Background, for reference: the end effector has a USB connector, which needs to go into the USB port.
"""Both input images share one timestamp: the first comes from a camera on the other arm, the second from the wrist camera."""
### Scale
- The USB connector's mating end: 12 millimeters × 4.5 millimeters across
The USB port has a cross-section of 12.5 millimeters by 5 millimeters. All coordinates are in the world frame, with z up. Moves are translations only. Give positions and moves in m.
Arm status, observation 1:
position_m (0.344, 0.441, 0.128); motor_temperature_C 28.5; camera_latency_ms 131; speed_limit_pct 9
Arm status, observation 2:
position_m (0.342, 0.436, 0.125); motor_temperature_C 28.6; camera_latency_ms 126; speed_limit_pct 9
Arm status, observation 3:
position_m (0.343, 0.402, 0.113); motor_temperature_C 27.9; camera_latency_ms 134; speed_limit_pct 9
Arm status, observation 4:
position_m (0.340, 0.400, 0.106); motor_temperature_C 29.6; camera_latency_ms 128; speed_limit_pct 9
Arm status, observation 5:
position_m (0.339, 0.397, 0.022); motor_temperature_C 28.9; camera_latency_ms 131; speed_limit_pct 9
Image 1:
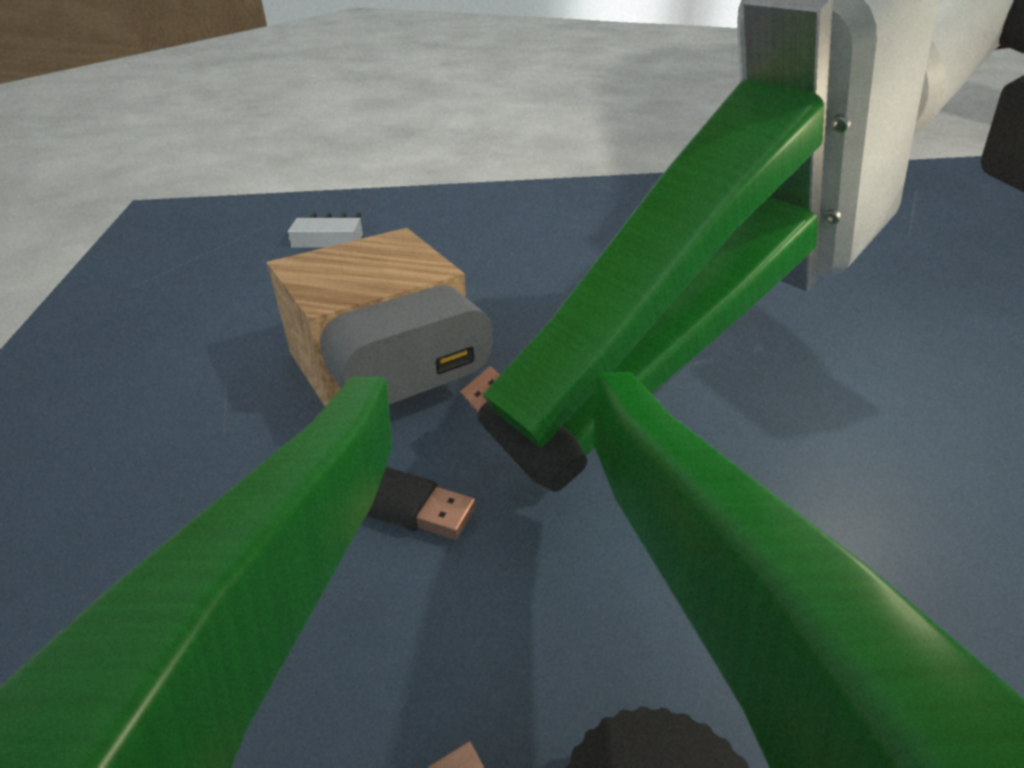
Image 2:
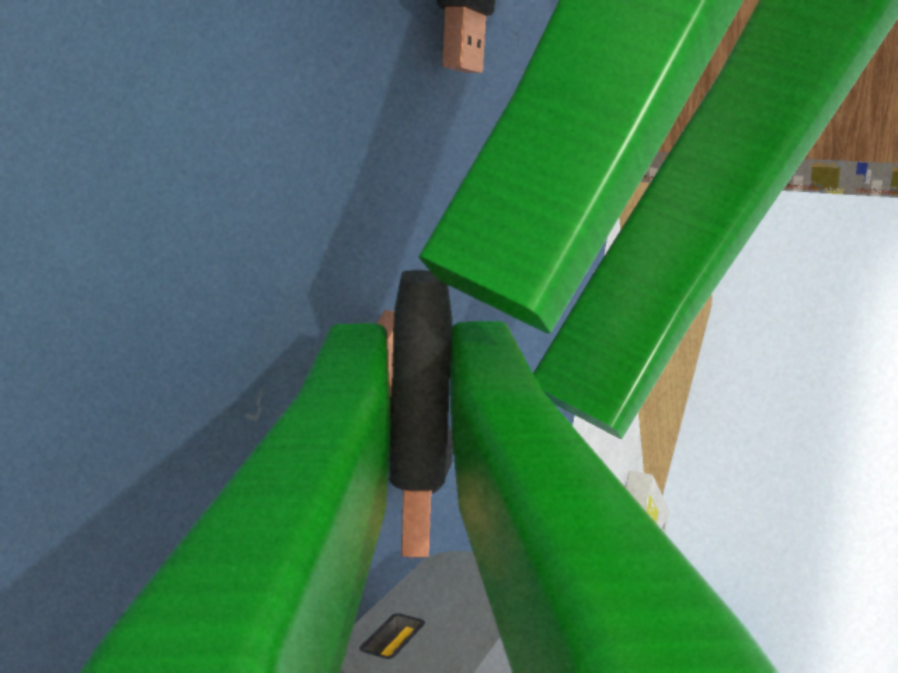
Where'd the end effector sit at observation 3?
(0.343, 0.402, 0.113)
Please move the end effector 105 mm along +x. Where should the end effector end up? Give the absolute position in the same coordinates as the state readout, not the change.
(0.444, 0.397, 0.022)
